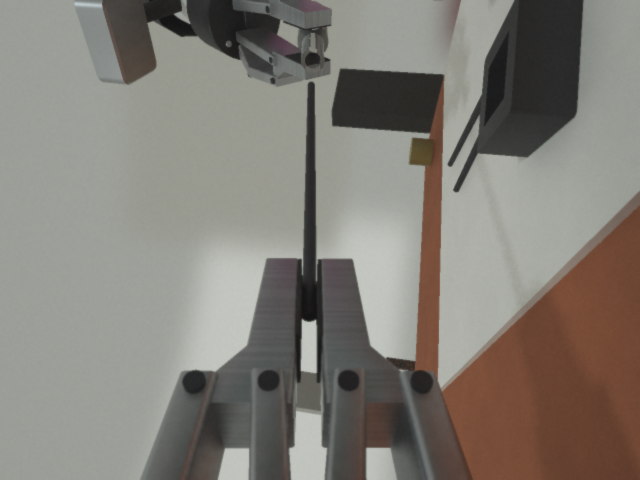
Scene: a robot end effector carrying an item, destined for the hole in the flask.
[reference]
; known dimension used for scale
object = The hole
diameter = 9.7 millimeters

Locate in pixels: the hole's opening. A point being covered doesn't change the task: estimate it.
(312, 60)

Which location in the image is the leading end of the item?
(311, 85)

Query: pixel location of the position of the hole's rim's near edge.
(312, 52)

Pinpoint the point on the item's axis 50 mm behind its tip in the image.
(310, 123)

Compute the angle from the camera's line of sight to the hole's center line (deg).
17.6 degrees

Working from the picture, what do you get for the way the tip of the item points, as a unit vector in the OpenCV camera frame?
[-0.01, -0.65, 0.76]

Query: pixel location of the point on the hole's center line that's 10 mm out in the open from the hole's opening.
(312, 66)

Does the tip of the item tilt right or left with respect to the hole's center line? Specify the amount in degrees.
0.0 degrees

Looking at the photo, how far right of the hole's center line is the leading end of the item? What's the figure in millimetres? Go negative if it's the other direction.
-0.9

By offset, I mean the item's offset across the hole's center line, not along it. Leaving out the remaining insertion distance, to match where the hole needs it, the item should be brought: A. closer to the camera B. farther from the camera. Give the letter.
A

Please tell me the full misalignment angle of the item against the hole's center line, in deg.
0.0 degrees
